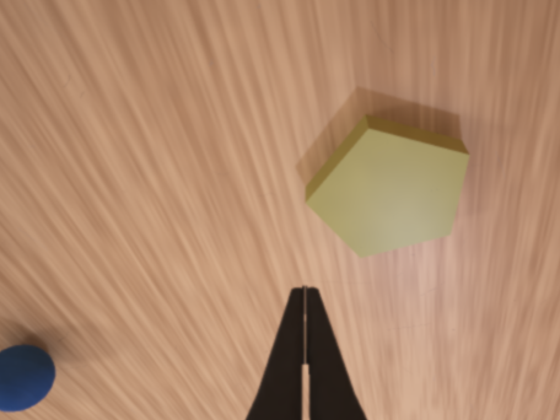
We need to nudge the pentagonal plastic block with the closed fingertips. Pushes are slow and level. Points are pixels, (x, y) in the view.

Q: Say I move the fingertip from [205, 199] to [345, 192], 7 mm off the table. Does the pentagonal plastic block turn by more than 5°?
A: No.
